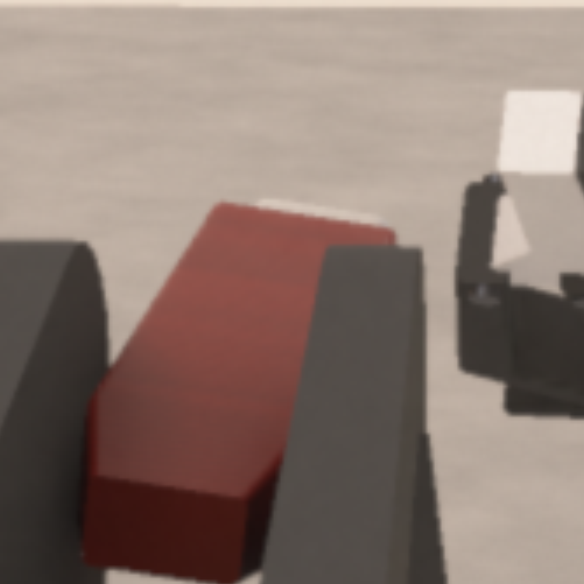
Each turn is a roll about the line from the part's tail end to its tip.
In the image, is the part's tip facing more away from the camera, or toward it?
away

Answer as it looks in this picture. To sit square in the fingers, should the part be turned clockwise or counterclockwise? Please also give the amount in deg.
counterclockwise, 7 degrees

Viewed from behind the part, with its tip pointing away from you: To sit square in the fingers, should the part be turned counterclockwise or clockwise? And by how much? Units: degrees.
counterclockwise, 7 degrees
